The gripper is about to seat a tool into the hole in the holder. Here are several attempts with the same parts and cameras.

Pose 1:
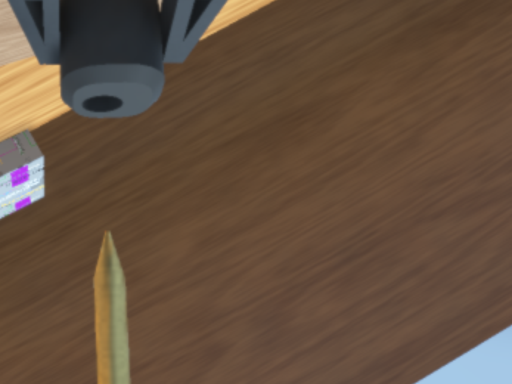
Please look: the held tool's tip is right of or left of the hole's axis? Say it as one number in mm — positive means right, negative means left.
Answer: 0
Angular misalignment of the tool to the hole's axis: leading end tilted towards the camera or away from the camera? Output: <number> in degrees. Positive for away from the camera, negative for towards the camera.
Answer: 0
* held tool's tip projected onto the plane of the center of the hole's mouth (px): (102, 104)

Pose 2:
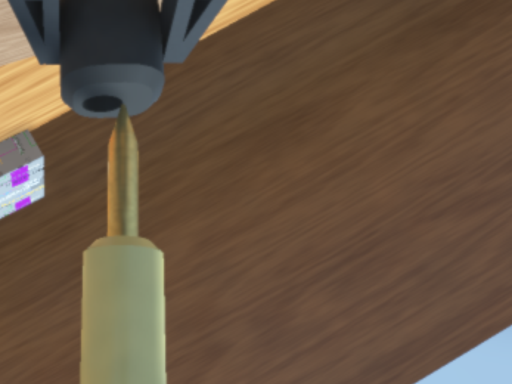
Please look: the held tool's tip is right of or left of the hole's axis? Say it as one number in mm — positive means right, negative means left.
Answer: 4
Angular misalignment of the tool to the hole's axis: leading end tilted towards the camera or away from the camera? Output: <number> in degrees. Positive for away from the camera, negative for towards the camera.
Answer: 2
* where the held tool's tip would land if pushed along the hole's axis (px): (123, 102)

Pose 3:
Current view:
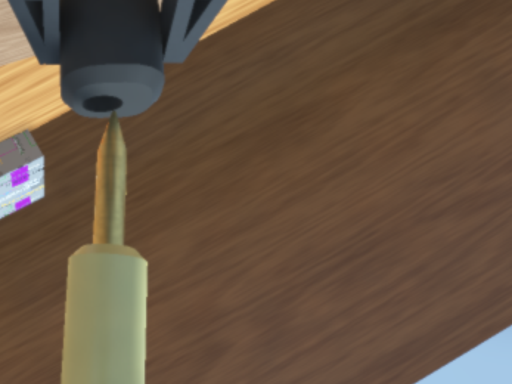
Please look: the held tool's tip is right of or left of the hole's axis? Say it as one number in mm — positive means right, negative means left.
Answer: 2
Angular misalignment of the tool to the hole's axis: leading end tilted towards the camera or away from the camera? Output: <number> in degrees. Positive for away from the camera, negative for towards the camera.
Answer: 1
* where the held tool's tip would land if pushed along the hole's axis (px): (113, 104)
